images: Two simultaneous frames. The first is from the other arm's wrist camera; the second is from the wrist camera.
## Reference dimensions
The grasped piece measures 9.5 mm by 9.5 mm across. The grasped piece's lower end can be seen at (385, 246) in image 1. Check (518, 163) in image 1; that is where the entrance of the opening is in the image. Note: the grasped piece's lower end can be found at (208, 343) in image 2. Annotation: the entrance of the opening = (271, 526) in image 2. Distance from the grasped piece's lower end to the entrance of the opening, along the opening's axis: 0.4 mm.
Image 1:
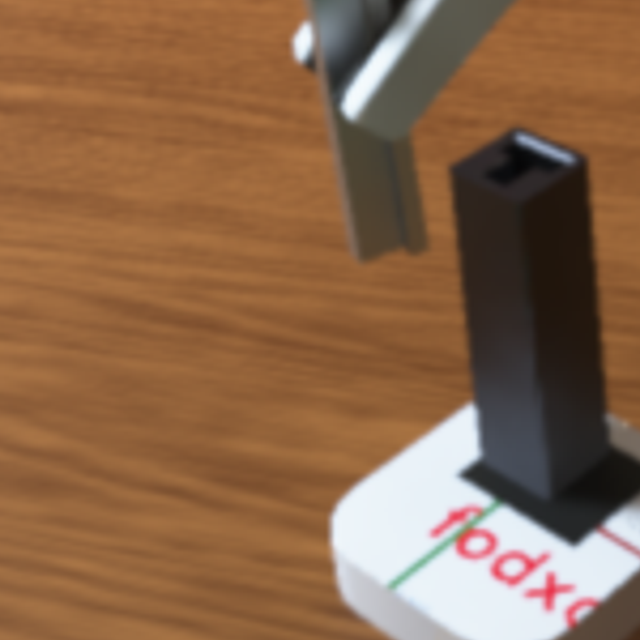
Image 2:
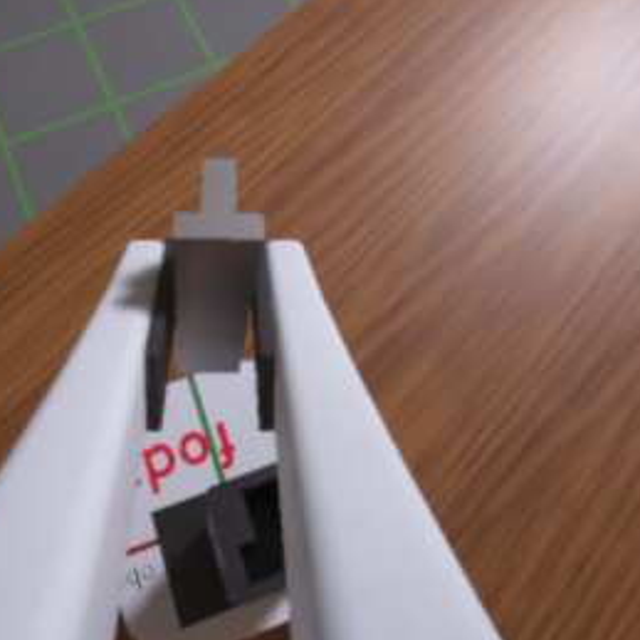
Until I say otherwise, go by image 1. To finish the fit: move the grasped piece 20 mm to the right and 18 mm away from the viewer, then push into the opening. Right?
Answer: Not yet. Swing the grasped piece's rear end 2.5 degrees to the right, pivoting on its tip. Turn it 19.0 degrees anticlockwise, as seen from its rear end. Then make that move, and push it straight in.

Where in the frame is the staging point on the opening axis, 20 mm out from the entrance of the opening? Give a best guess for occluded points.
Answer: (507, 44)

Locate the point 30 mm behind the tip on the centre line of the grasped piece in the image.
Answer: (353, 58)

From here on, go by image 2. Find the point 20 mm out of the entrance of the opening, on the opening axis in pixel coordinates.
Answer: (282, 513)

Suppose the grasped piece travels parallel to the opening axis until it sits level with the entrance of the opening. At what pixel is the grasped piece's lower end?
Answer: (208, 343)

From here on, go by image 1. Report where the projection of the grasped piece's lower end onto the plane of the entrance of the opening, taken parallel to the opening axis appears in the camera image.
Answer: (386, 248)

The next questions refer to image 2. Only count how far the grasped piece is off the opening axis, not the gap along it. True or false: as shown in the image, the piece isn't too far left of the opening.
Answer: False

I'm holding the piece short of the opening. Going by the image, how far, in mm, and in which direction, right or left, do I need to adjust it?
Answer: 9 mm, right
